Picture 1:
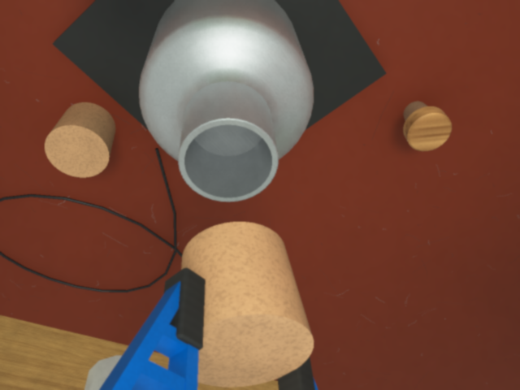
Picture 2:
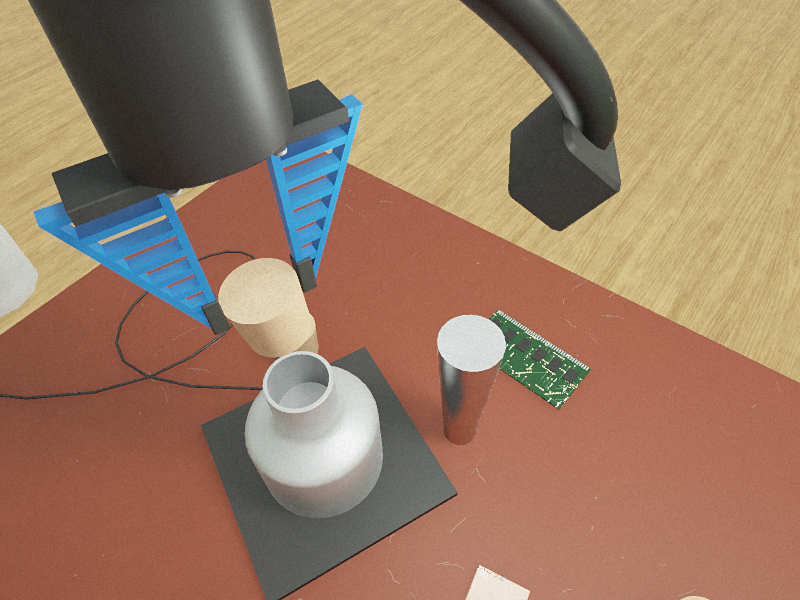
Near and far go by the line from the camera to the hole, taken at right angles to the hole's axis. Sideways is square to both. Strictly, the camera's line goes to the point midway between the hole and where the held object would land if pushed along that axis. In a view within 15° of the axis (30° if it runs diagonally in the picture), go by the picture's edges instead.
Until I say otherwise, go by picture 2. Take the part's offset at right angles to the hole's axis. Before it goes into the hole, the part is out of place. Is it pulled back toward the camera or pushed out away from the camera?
Pulled back
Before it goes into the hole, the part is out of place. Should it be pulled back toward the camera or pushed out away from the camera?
Pushed out
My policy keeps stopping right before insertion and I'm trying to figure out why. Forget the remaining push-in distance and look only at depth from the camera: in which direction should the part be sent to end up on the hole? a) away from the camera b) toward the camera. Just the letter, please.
a
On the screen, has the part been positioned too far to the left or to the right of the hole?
It has been positioned too far to the left.
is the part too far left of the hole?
yes
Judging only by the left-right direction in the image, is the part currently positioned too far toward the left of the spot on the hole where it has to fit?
Yes
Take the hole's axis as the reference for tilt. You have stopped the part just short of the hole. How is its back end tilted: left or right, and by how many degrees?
Left, 6°
